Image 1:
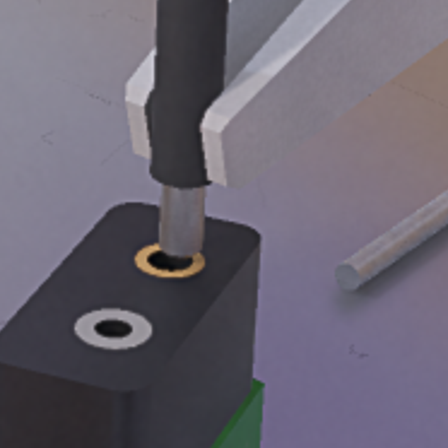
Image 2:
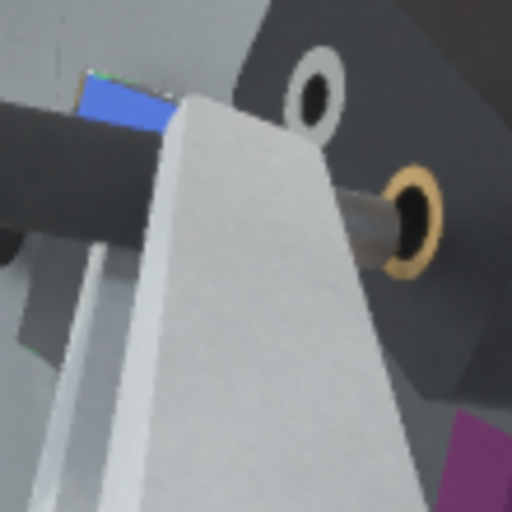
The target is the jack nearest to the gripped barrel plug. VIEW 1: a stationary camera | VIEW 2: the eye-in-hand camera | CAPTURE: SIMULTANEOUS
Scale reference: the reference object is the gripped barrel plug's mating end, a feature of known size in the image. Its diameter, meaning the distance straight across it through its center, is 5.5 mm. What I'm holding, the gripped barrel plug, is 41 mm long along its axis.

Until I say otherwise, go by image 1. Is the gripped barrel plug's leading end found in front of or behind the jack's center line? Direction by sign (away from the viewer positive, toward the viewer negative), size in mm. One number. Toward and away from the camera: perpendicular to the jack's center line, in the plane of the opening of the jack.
-0.2
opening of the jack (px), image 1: (169, 260)
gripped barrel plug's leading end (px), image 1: (180, 251)
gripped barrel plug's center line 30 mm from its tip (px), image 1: (191, 31)
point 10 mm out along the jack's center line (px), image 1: (173, 189)
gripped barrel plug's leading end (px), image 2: (387, 234)
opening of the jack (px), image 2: (408, 222)
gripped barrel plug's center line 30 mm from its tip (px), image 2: (42, 171)
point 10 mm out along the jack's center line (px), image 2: (300, 202)
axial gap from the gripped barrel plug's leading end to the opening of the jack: 1.5 mm
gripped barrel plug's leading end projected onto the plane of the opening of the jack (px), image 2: (403, 237)
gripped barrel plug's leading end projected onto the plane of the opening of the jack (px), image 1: (179, 261)
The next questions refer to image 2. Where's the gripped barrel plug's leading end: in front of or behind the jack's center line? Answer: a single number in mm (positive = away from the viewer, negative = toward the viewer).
+0.4
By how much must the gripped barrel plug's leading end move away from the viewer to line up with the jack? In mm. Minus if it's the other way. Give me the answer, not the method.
-0.4
